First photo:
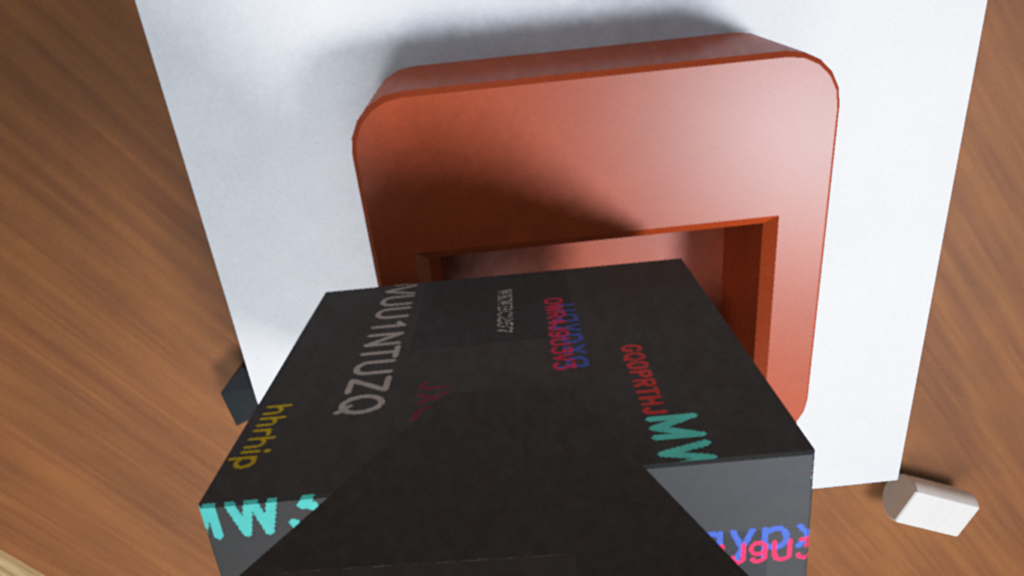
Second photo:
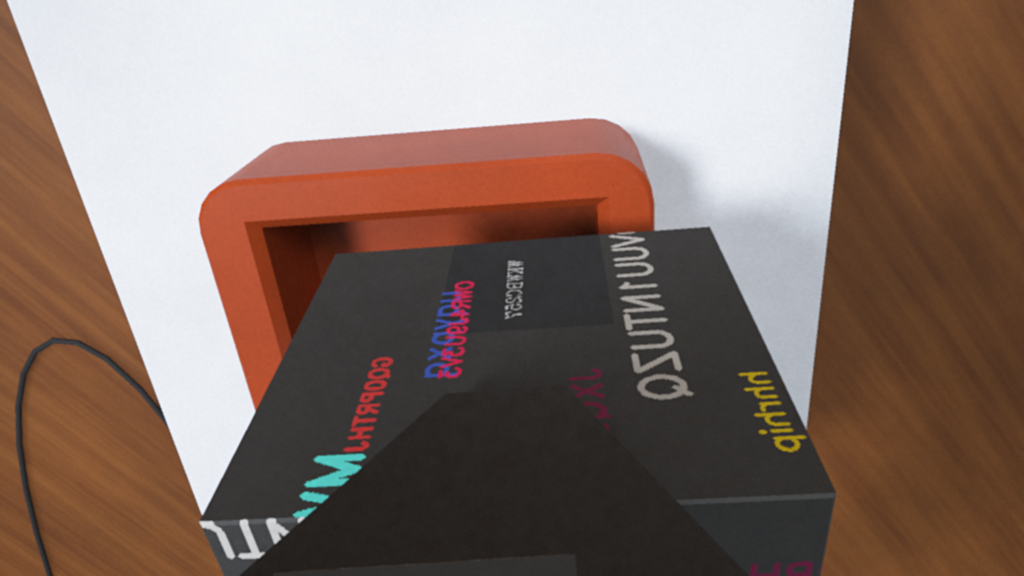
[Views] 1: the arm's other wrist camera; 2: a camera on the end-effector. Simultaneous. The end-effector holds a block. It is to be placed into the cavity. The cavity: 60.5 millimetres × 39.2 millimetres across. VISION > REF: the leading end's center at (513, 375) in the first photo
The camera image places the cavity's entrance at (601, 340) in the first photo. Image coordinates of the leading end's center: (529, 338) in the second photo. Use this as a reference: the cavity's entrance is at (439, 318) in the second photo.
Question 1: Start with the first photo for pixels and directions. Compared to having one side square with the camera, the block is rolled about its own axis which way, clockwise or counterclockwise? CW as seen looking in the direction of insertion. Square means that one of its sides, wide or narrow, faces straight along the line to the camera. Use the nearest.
counterclockwise
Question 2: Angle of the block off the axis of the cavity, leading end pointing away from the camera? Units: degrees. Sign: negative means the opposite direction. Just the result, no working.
4
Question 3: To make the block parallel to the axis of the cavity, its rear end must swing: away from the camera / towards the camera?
away
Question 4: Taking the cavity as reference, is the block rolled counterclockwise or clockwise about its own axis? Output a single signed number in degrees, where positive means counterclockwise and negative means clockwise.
0
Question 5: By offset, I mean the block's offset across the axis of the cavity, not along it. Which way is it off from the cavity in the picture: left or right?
Left
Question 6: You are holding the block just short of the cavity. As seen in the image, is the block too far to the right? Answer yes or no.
No
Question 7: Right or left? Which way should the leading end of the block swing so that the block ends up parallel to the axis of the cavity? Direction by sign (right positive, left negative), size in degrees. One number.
-1
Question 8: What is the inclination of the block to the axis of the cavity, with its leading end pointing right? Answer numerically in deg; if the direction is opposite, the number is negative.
1
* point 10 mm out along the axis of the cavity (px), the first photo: (610, 368)
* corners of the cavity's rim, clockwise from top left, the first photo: (427, 262), (767, 227), (754, 408), (455, 439)
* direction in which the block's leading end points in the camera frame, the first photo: [-0.01, -0.37, 0.93]
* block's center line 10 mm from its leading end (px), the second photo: (528, 374)
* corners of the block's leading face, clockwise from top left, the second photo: (336, 253), (709, 225), (700, 414), (381, 431)
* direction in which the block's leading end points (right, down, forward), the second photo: [0.03, -0.51, 0.86]
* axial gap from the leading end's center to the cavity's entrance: 8.9 mm
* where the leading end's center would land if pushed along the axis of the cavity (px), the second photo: (531, 313)
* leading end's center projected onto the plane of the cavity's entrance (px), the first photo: (511, 349)
